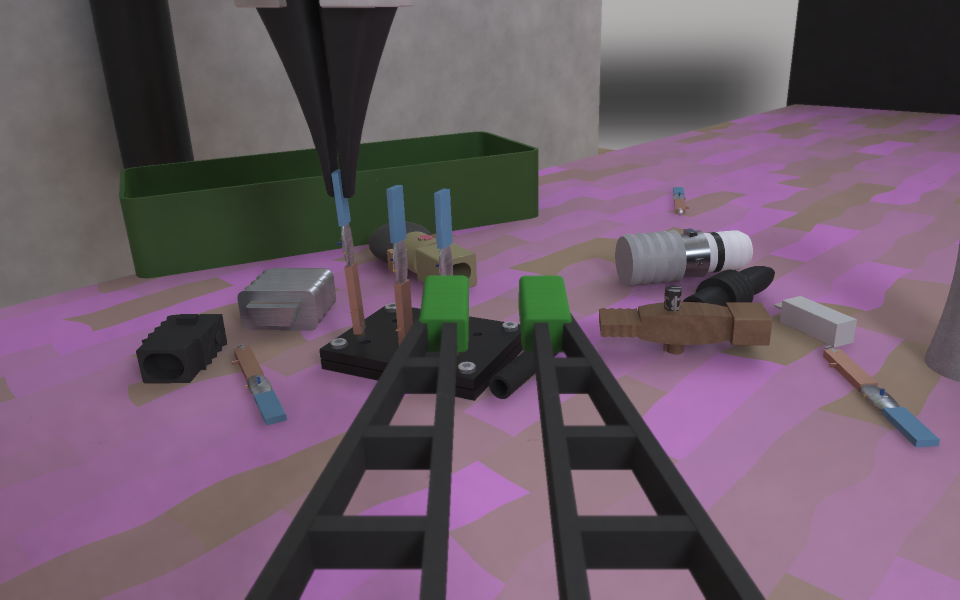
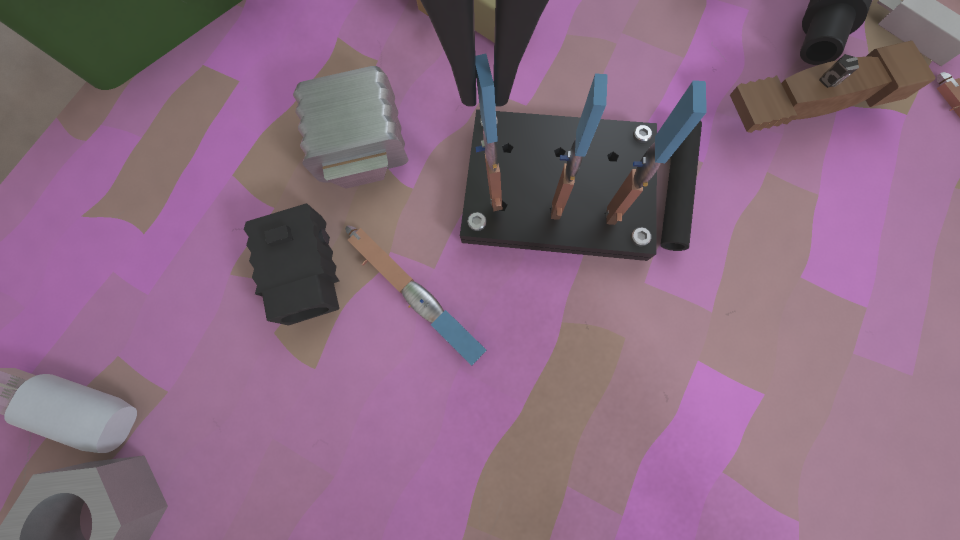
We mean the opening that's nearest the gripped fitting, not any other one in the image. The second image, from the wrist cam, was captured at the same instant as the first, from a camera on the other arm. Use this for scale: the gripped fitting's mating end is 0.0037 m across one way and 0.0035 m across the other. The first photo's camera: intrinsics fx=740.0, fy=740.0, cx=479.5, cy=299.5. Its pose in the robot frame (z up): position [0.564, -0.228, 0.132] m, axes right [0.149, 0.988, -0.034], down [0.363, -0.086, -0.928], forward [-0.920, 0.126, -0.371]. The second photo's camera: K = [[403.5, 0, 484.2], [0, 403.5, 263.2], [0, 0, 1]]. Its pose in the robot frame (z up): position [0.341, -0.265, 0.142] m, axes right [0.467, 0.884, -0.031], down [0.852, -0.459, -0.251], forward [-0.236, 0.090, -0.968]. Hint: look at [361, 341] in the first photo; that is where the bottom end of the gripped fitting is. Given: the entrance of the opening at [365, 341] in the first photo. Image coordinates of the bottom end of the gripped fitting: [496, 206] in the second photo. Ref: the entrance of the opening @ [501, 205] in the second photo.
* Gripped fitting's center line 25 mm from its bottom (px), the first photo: [353, 282]
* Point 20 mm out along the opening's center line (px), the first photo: [361, 295]
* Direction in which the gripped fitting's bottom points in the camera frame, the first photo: [0.07, 0.93, 0.37]
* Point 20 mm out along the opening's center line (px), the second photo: [502, 180]
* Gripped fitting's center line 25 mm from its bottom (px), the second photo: [493, 174]
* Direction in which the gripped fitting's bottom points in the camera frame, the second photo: [0.06, 0.24, 0.97]
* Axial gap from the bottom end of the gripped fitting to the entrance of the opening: 0 mm
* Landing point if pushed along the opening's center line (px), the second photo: [496, 207]
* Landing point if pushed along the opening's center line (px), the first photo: [361, 341]
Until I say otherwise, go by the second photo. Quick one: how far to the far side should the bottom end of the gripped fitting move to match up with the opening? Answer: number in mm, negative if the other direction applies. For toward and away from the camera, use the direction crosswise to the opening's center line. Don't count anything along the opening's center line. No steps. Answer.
0
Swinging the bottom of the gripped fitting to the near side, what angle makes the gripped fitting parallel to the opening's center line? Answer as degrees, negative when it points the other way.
0
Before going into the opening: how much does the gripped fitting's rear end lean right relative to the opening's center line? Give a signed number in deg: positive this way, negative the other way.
-2
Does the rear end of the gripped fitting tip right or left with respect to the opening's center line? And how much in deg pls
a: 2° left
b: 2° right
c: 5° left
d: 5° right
a
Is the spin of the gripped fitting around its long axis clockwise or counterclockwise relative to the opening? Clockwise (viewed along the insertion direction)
Counterclockwise
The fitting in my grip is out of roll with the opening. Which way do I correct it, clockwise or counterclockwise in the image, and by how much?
Clockwise, by 18°.
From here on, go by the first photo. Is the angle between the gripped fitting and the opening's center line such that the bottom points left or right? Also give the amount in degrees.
2° right
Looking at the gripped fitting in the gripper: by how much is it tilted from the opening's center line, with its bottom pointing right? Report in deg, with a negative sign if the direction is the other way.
2
